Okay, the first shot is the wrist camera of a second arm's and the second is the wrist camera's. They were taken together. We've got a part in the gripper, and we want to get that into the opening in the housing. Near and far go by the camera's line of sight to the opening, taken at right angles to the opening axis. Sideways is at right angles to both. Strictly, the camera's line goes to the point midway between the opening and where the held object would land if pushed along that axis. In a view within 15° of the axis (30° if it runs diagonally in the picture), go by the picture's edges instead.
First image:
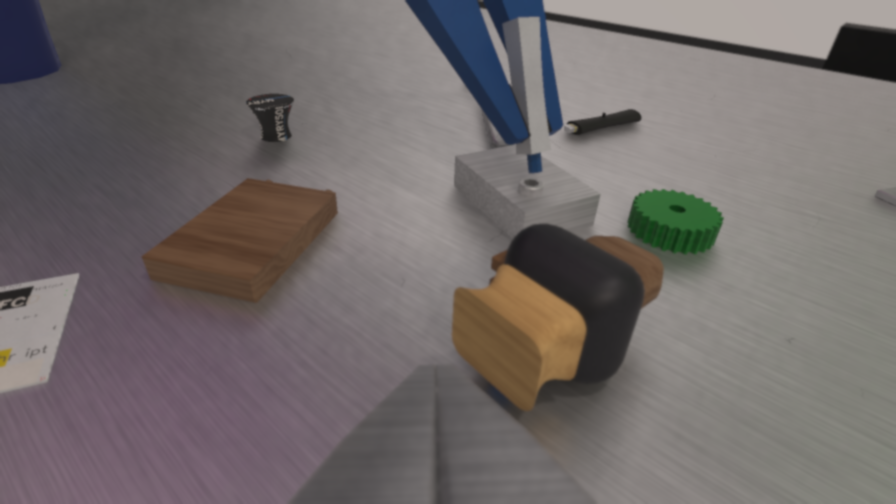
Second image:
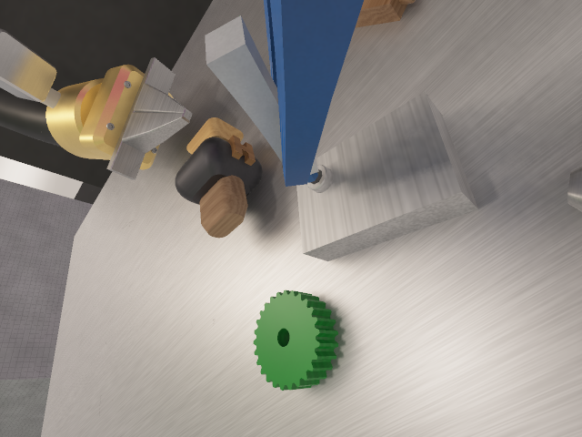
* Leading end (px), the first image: (535, 172)

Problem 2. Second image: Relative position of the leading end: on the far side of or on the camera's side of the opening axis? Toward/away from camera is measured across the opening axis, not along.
Camera's side

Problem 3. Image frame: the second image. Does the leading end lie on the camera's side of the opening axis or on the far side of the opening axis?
Camera's side
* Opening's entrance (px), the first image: (531, 182)
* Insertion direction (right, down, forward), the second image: [0.69, 0.28, 0.66]
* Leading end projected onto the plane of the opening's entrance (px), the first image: (534, 181)
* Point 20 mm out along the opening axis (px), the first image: (537, 138)

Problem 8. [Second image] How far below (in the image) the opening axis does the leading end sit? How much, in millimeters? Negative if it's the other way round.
1
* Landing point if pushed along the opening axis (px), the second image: (317, 180)
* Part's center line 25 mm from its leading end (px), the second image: (285, 136)
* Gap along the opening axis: 4 mm
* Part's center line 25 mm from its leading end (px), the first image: (529, 111)
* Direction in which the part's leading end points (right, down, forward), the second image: [0.38, 0.39, 0.84]

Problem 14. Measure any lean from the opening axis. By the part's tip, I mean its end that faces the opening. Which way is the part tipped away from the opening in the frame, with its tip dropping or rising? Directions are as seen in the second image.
dropping

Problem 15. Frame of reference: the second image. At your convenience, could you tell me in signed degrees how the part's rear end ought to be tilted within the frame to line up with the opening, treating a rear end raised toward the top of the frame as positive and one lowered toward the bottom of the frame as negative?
-16°

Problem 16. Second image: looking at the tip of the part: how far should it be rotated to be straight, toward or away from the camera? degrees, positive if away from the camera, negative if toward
-15°

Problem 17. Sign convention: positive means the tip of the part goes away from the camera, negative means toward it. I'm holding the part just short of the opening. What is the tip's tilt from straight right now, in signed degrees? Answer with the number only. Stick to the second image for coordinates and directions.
15
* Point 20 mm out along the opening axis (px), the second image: (279, 155)
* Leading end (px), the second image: (310, 176)
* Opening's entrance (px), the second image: (315, 176)
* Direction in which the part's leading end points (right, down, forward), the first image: [0.14, 0.96, 0.26]
